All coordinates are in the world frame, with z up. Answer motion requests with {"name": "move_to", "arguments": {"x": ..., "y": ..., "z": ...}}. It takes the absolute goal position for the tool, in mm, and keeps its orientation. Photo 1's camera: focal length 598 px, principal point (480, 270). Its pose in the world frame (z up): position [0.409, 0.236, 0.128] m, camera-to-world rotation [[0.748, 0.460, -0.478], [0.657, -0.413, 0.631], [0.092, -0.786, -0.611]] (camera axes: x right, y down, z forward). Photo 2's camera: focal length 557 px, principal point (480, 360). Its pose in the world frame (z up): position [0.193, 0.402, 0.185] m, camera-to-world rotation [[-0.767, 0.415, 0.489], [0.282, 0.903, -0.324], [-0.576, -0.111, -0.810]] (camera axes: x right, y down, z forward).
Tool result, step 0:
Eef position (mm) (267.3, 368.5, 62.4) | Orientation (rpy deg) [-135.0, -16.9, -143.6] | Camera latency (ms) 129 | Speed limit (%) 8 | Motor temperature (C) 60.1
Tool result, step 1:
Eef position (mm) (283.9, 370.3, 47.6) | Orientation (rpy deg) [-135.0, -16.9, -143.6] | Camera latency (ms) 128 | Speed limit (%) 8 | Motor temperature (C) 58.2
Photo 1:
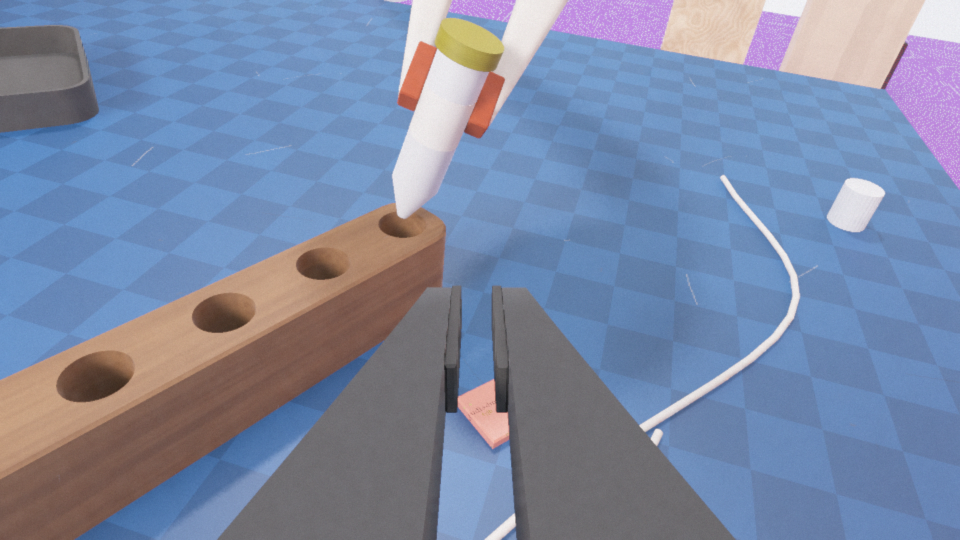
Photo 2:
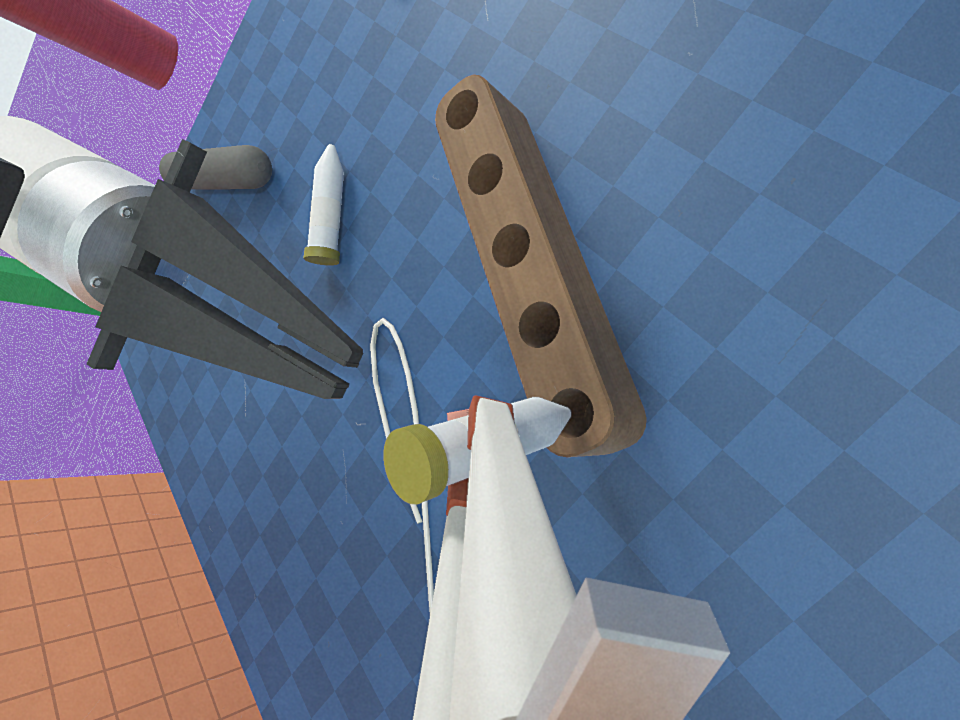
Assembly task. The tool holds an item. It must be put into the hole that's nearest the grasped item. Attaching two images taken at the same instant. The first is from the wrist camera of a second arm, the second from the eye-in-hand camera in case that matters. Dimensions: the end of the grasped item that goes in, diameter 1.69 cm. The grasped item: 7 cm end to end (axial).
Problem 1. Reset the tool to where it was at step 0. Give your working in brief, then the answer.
Now at (283.9, 370.3, 47.6)
Move by (-16.6, -1.8, 14.8)
x: 283.9 - 16.6 = 267.3
y: 370.3 - 1.8 = 368.5
z: 47.6 + 14.8 = 62.4
Final answer: {"name": "move_to", "arguments": {"x": 267.3, "y": 368.5, "z": 62.4}}
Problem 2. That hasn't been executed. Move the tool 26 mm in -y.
{"name": "move_to", "arguments": {"x": 283.9, "y": 344.3, "z": 47.6}}
